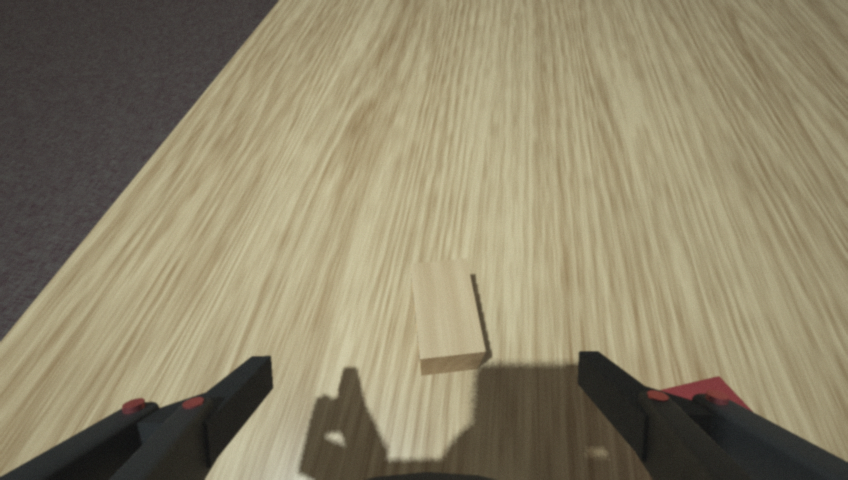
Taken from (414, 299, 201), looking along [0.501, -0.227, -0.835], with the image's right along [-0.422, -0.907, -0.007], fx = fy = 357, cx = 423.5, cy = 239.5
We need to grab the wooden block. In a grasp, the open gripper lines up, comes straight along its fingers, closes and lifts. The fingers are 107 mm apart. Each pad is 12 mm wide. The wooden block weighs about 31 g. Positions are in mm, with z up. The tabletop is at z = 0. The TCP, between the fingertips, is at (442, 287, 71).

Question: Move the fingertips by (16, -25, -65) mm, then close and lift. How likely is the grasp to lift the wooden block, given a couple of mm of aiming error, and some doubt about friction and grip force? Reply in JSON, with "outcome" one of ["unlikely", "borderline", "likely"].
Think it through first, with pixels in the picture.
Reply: Open fingertips: (355, 353) and (553, 350)
Their height above the table: 6 mm
Way in: clear.
The fingers overlap it by 24 mm from their tips.
Width at the pads: 31 mm
Once gripped, the pads press on it head-on.
Weight: about 31 g
Center of mass: (443, 316)
The pads can hold that.
Answer: {"outcome": "likely"}
